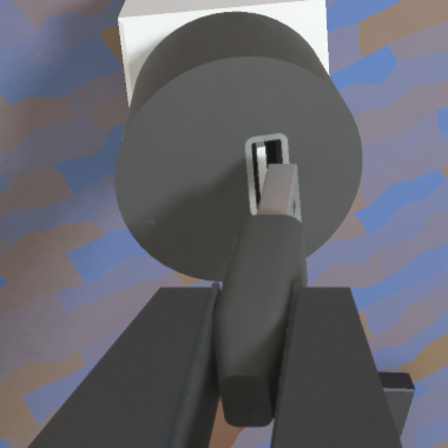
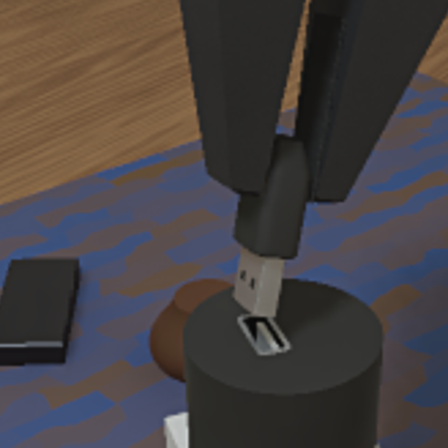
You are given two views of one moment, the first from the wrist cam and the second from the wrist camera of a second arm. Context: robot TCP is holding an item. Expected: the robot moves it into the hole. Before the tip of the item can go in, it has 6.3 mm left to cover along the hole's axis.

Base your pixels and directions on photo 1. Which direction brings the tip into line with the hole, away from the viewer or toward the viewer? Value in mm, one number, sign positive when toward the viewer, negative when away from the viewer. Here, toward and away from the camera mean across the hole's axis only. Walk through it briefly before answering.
Photo 1: tip at (285, 192), hole at (268, 175)
Photo 2: tip at (253, 308), hole at (263, 333)
Let g be the gap along the axis, d the offset away from photo 1's camera, and s the offset to the right in photo 1
s ≈ 1.8 mm
In photo 1 it looks 3.3 mm out along the axis: 0.46 g + 0.89 d - 0.02 s = 3.3
In photo 2 it looks 4.9 mm out along the axis: 0.82 g + 0.51 d - 0.27 s = 4.9
Solving: g = 6.2 mm, d = 0.5 mm
=> +0.5

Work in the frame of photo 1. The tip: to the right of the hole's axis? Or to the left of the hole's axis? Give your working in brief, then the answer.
Tip at (285, 192), hole at (268, 175)
Gap along the axis ≈ 6.3 mm
Pushed straight in, it lands at (280, 174)
Its miss has a component of 11.3 px to the right
Scale that way ≈ 6.17 px/mm
Offset = 11.3 / 6.17 = 1.8 mm
=> right

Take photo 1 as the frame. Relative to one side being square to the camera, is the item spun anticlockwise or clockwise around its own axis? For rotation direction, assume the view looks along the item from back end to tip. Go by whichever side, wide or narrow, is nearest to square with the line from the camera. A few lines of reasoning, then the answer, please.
Across its tip, its midline runs from (270, 192) to (299, 192)
Square to the camera, that would run from (271, 190) to (299, 195)
So it's rolled about 12° anticlockwise
=> anticlockwise

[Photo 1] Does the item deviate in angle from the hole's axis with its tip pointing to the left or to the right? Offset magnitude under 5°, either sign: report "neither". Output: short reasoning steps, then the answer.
Tip at (285, 192)
30 mm back along its center line: (251, 372)
If it were straight, that would be at (318, 317)
The difference has a component of 79.6 px to the left
At about 8.89 px/mm, that's 79.6 / 8.89 = 9.0 mm
Its back end leans asin(9.0 / 30) = 17° that way, so its tip points to the right
=> right

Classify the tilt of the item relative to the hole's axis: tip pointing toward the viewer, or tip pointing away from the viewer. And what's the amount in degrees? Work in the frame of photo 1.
toward, 11°

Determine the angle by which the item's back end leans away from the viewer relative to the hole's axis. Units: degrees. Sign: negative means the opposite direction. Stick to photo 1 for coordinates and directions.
+11
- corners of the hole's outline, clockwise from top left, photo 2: (241, 318), (264, 314), (286, 347), (262, 352)
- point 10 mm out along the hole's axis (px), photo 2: (263, 290)
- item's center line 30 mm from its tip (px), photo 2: (280, 156)
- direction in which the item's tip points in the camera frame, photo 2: [-0.18, 0.95, 0.26]
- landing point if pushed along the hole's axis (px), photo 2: (254, 334)

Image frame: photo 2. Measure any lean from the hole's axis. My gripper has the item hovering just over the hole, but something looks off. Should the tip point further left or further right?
Further right.

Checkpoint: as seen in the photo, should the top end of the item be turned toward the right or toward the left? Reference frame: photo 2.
left
